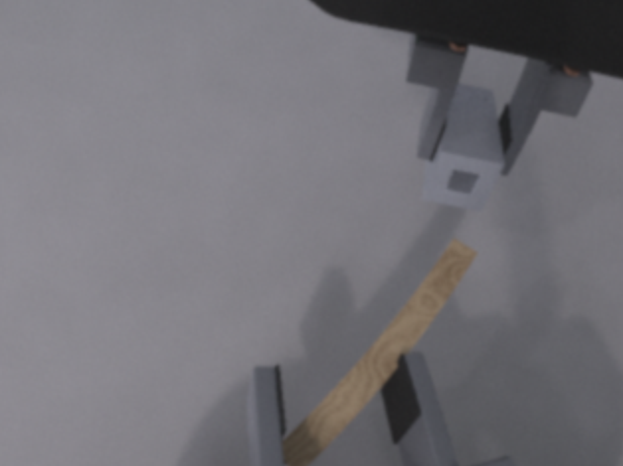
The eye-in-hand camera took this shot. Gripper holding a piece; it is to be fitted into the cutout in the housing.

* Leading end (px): [461, 252]
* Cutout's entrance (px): [462, 183]
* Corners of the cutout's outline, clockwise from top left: [453, 170], [479, 175], [470, 195], [445, 190]
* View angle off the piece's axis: 55°
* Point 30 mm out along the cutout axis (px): [462, 252]
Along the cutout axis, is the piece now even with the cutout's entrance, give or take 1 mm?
No
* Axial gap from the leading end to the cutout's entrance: 31 mm
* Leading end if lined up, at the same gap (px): [461, 254]
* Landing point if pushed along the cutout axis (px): [462, 181]
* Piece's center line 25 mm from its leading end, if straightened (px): [457, 326]
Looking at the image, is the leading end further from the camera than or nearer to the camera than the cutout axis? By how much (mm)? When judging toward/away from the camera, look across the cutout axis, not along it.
1 mm nearer
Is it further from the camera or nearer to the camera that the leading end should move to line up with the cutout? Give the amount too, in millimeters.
1 mm further
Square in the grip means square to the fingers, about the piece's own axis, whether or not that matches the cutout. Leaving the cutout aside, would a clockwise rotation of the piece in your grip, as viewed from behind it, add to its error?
No
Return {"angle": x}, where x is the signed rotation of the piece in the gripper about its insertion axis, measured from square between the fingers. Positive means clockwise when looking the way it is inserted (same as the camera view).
{"angle": -10}
